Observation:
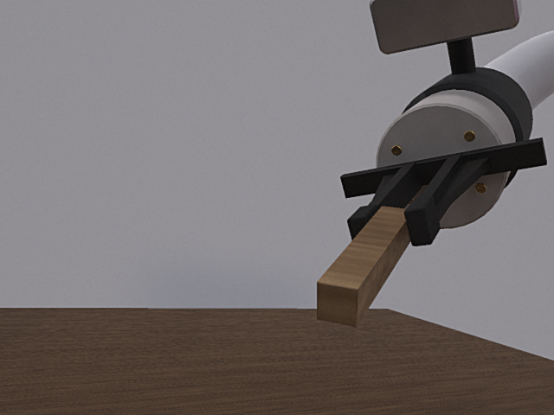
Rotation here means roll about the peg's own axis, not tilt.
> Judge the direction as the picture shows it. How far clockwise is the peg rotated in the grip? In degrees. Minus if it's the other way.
16
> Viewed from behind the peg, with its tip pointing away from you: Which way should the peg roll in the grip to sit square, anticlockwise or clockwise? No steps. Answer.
Clockwise
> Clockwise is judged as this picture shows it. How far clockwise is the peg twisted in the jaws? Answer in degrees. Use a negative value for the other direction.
16
